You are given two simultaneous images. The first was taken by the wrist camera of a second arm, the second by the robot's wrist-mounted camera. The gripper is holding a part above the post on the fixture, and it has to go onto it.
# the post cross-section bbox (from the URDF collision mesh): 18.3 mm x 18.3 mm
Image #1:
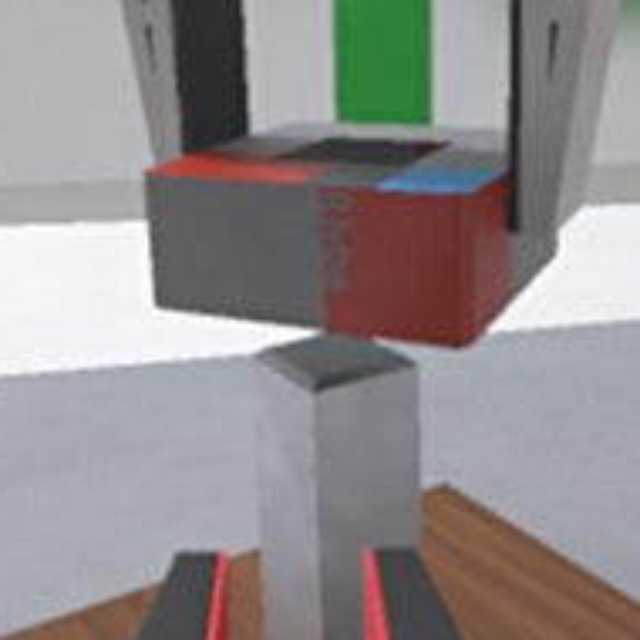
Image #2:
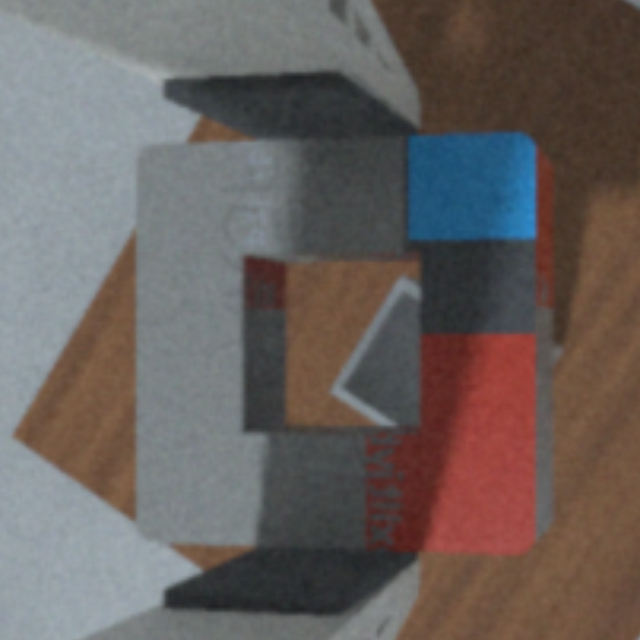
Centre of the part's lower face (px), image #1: (366, 280)
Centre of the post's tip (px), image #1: (332, 350)
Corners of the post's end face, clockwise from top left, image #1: (262, 347), (347, 326), (405, 354), (315, 378)
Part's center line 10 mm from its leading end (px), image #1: (365, 213)
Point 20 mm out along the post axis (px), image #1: (328, 219)
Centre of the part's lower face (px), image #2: (366, 343)
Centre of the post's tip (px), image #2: (420, 370)
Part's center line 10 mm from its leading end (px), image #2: (348, 343)
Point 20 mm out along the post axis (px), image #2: (389, 373)
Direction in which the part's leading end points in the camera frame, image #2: [0.24, 0.00, 0.97]
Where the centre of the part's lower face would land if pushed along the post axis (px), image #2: (383, 343)
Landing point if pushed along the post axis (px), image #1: (368, 342)

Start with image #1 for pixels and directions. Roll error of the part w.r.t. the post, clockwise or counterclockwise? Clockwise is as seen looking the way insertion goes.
Counterclockwise

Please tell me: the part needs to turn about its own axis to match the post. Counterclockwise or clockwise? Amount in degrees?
32° clockwise

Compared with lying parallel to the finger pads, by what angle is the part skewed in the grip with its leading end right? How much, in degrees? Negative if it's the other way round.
0

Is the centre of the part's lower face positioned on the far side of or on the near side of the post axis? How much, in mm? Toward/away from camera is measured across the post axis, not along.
3.0 mm to the far side

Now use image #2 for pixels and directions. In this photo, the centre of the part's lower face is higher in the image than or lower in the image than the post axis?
Higher

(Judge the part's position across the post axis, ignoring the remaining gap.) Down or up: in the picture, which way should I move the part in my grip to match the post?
down
